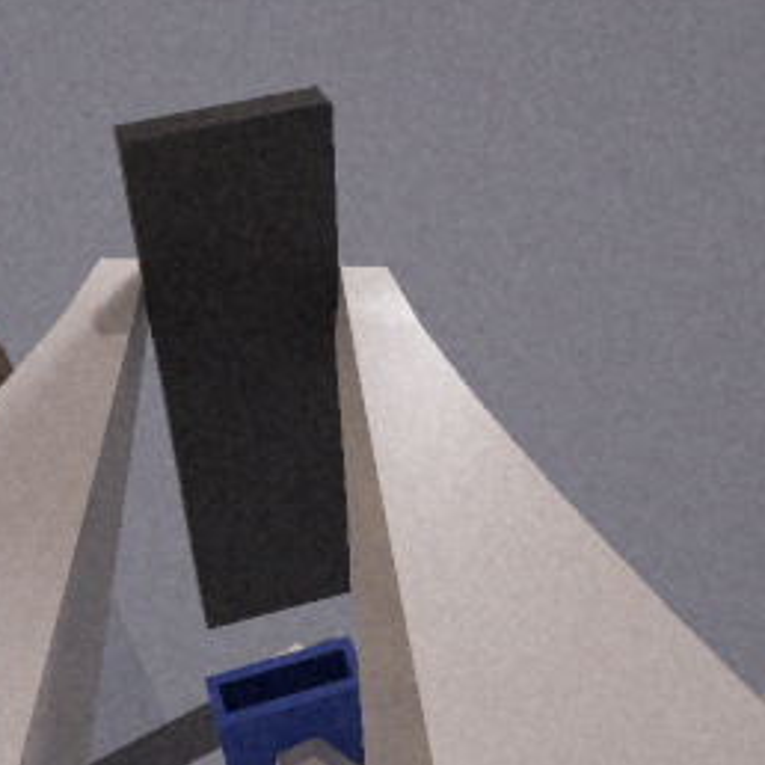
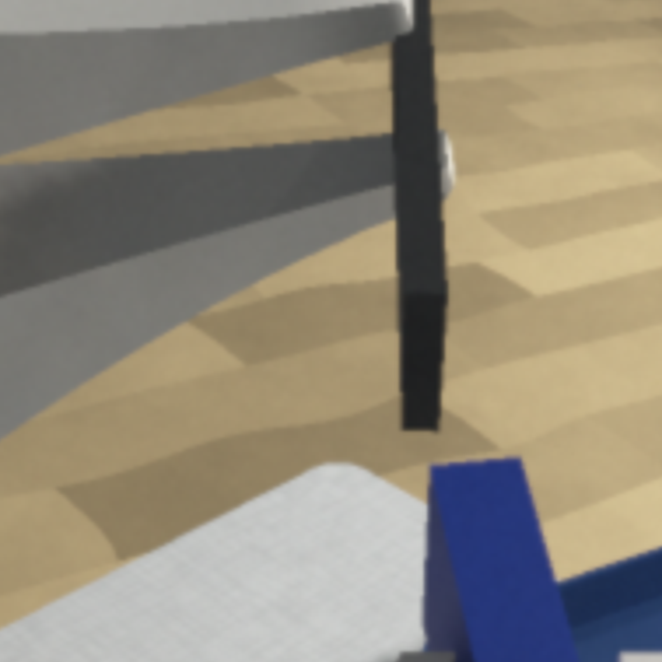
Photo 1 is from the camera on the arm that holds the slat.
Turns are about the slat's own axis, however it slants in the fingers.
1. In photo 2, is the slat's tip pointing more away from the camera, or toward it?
toward

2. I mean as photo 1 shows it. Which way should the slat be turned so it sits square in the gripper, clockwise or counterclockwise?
clockwise

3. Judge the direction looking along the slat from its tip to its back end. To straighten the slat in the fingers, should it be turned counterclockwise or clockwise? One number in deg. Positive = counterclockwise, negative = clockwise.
16
